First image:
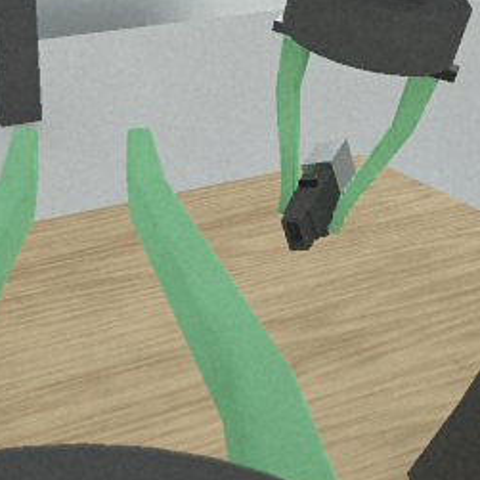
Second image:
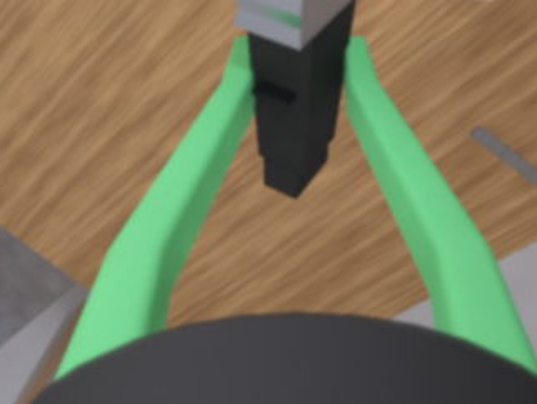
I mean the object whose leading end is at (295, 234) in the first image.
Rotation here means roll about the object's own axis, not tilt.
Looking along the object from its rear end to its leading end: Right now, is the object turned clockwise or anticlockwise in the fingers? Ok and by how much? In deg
clockwise, 30 degrees
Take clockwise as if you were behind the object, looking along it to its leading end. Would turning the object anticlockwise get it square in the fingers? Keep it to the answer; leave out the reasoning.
yes
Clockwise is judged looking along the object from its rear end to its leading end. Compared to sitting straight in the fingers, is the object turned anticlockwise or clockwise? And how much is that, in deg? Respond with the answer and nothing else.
clockwise, 30 degrees
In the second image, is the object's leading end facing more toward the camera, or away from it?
away
